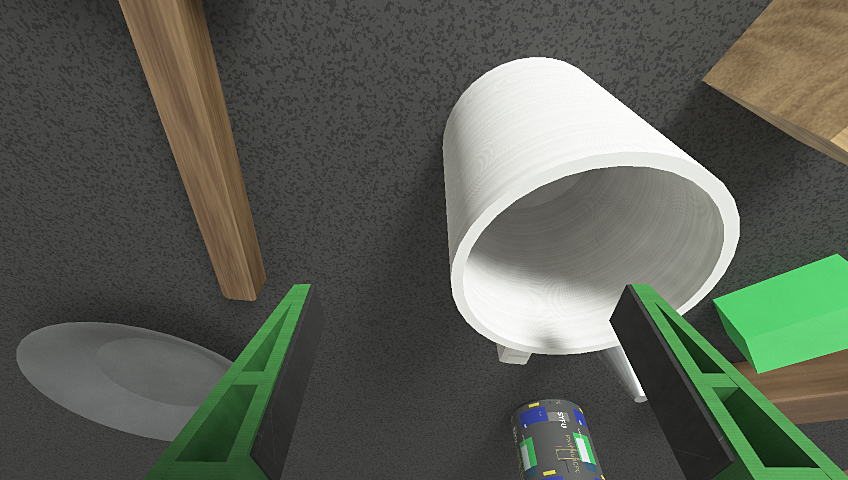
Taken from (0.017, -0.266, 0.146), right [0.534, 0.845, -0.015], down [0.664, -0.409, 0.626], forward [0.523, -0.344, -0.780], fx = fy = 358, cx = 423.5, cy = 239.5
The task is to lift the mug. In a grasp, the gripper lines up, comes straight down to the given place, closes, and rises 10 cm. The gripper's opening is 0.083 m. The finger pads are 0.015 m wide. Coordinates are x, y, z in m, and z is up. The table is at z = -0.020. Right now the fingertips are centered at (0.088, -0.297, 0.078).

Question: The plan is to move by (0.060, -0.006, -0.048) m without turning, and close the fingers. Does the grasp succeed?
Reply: Yes.
